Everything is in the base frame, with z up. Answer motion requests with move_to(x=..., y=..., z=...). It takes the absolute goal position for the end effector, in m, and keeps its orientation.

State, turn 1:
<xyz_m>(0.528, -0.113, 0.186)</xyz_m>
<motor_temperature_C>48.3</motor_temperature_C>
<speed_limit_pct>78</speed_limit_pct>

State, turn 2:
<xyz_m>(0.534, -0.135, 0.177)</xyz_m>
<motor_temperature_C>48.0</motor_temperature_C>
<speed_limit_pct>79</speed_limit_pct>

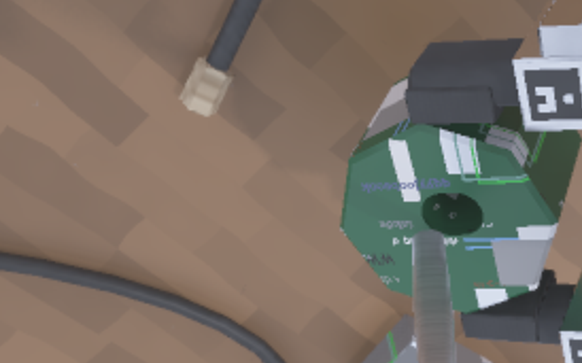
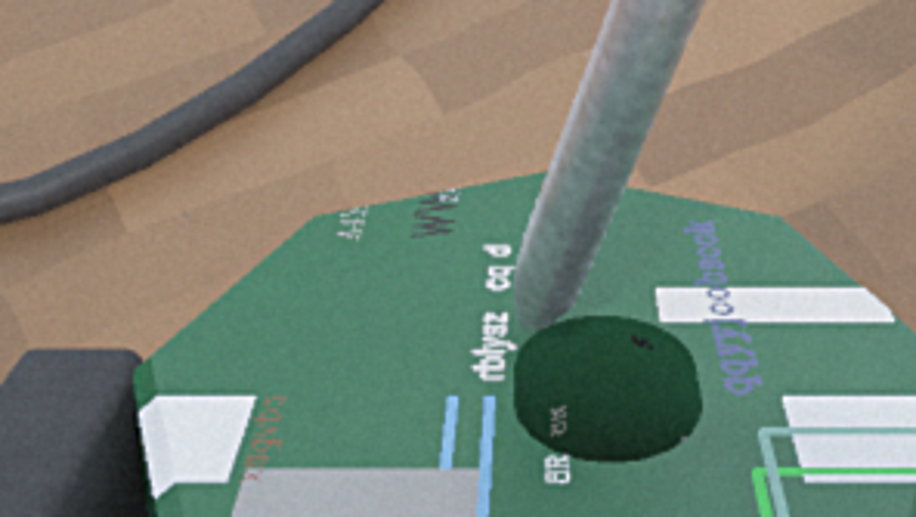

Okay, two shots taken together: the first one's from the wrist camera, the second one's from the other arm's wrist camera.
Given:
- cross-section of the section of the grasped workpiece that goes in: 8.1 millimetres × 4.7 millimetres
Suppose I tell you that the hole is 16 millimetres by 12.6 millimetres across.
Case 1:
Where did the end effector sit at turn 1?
(0.528, -0.113, 0.186)
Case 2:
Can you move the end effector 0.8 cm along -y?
move_to(x=0.534, y=-0.143, z=0.177)
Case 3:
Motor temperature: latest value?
48.0 C
